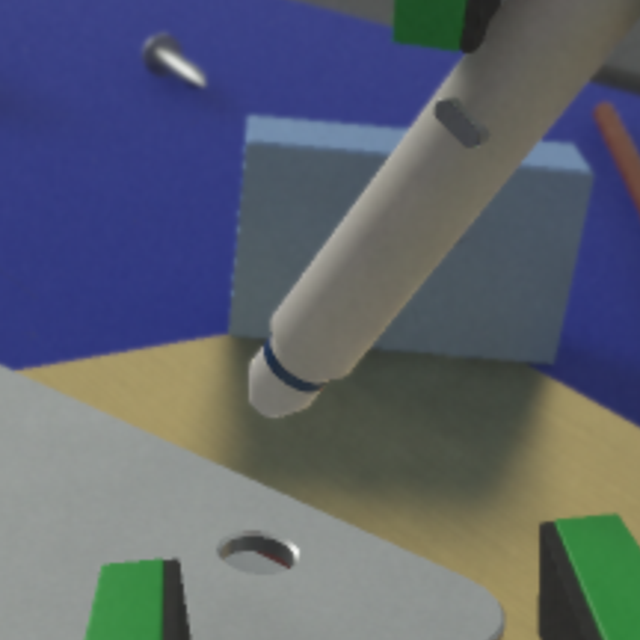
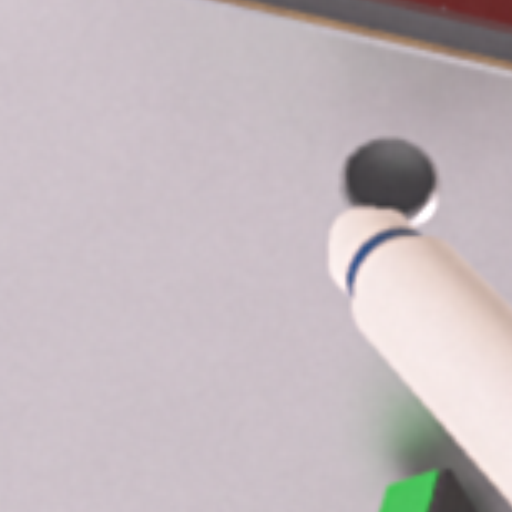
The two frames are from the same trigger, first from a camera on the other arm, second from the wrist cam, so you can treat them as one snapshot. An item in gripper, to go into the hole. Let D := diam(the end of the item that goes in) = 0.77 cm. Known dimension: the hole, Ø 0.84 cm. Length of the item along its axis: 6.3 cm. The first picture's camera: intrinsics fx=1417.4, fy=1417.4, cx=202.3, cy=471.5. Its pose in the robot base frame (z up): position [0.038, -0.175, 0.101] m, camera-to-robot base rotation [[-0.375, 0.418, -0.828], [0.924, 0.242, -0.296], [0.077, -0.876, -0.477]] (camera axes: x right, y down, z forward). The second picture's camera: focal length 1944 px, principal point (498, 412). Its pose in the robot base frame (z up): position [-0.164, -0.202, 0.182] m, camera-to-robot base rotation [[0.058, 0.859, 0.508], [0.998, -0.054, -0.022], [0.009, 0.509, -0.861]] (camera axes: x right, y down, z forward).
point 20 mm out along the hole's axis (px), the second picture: (380, 283)
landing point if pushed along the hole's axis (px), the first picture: (251, 533)
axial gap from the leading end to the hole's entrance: 0.0168 m
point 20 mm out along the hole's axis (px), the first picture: (276, 390)
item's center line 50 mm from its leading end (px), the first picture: (549, 36)
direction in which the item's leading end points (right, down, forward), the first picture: [-0.45, 0.59, 0.67]
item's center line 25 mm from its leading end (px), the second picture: (500, 389)
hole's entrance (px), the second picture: (389, 184)
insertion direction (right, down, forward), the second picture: [-0.01, -0.51, 0.86]
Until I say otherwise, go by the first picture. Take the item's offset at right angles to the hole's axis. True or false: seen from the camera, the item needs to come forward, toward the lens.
True
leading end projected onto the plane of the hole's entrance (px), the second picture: (364, 152)
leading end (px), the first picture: (266, 402)
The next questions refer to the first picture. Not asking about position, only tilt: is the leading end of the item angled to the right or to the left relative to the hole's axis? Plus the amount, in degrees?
left, 24.4°
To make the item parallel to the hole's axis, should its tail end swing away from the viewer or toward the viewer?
away
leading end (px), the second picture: (353, 231)
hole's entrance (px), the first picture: (258, 552)
